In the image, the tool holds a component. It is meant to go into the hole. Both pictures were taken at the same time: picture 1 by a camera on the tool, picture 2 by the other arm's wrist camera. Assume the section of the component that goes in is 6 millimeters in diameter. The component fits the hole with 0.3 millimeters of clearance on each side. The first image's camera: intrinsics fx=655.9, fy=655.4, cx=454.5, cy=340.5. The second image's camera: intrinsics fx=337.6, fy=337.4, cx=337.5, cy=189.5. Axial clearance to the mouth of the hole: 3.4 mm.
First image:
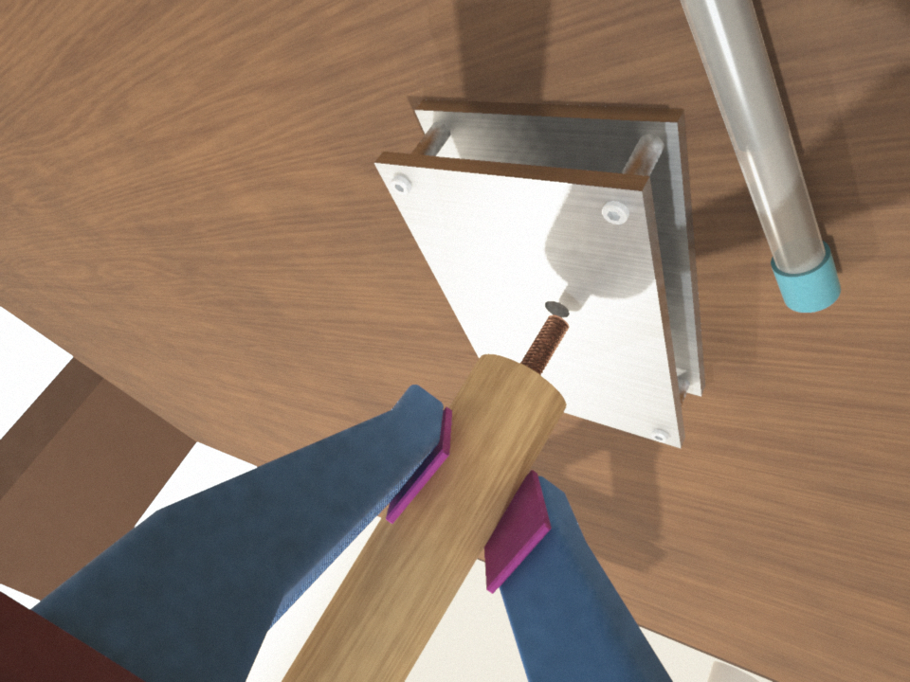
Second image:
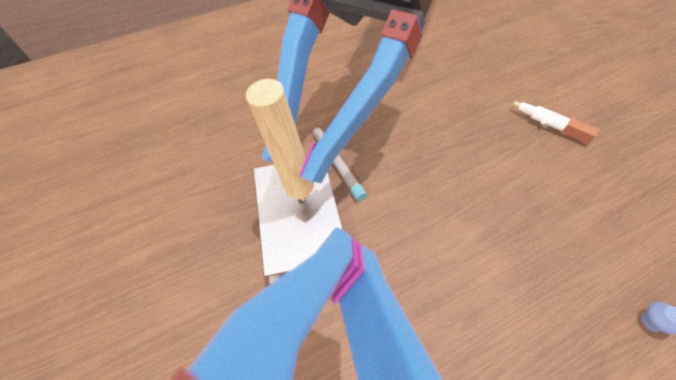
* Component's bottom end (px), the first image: (559, 321)
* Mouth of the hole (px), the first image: (556, 309)
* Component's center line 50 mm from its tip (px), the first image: (450, 502)
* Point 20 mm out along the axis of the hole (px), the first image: (521, 375)
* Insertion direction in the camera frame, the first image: [0.47, -0.79, 0.40]
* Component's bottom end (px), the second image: (303, 197)
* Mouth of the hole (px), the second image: (301, 200)
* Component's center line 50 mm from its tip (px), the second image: (290, 162)
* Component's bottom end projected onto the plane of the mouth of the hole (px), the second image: (304, 199)
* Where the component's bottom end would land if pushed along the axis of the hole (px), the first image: (564, 310)
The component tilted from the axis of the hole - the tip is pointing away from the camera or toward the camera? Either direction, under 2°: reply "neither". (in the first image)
Toward
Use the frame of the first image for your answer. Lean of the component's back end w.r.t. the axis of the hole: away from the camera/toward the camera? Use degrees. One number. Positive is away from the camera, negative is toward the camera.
4
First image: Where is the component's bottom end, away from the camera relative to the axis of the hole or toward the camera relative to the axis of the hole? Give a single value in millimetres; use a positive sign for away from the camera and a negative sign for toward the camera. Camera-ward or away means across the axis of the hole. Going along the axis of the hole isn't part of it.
-1
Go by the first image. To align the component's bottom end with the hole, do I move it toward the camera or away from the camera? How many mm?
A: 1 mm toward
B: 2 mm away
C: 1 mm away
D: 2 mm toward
C
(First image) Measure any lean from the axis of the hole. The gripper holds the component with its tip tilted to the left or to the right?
The tip is tilted to the right.
